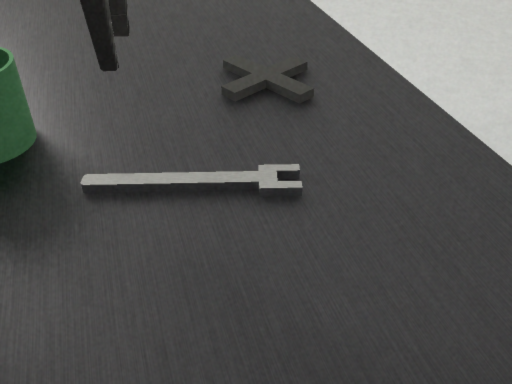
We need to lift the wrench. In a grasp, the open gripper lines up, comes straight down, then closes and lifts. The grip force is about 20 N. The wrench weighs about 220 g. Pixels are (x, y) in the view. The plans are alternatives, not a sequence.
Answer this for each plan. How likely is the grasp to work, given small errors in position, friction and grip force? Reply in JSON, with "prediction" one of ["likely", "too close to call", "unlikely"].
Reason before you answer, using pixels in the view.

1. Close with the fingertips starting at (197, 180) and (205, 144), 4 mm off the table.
Way in: a finger hits the wrench at (190, 176).
Answer: {"prediction": "unlikely"}

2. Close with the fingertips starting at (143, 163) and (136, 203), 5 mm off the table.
Way in: clear.
The fingers overlap it by 4 mm from their tips.
Width at the pads: 15 mm
Once gripped, the pads press on it head-on.
Weight: about 220 g
Center of mass: (202, 181), 52 mm horizontally from the middle of where it's gripped
The pads can hold that.
Answer: {"prediction": "likely"}

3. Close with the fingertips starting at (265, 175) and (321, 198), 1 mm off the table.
Way in: a finger hits the wrench at (261, 170).
Answer: {"prediction": "unlikely"}

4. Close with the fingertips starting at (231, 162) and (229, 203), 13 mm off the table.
Way in: clear.
Between the pads: nothing. They close 4 mm short of it.
Answer: {"prediction": "unlikely"}

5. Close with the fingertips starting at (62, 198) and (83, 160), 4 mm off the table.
Way in: clear.
Between the pads: nothing. They close 5 mm to the side of it.
Answer: {"prediction": "unlikely"}
